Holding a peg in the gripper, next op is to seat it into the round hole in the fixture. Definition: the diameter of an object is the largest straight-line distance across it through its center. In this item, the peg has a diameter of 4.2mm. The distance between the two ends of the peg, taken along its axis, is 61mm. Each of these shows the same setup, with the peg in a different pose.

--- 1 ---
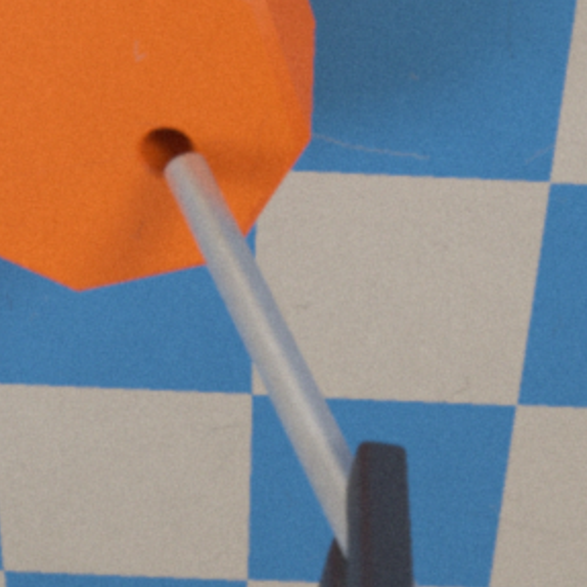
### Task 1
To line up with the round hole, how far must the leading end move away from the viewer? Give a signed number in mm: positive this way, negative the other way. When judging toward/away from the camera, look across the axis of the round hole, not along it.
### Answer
-0.5
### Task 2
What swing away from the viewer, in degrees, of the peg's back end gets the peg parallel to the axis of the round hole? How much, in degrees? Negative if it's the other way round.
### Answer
-17
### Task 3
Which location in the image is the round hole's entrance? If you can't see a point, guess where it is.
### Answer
(166, 152)
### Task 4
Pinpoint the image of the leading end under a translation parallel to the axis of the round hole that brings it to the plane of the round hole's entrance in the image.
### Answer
(185, 160)

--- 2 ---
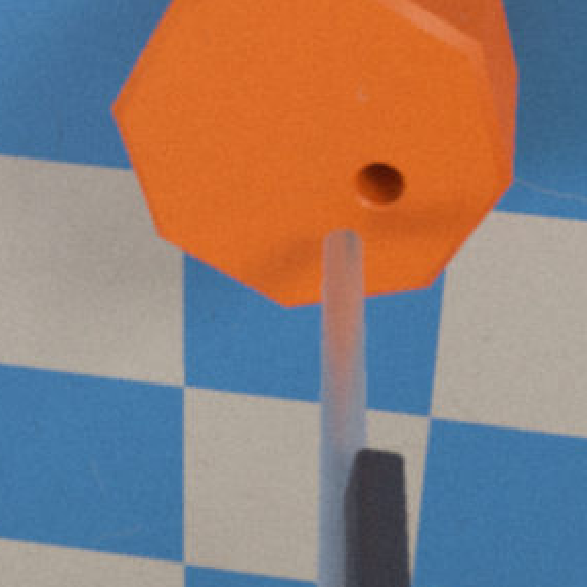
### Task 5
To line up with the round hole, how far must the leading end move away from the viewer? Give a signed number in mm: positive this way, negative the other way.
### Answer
-5.7
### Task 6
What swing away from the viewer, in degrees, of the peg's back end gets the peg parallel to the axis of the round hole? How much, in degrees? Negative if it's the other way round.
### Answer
0
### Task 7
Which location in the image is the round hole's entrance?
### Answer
(379, 186)
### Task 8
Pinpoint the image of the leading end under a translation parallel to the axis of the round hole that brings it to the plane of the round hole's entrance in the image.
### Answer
(347, 225)
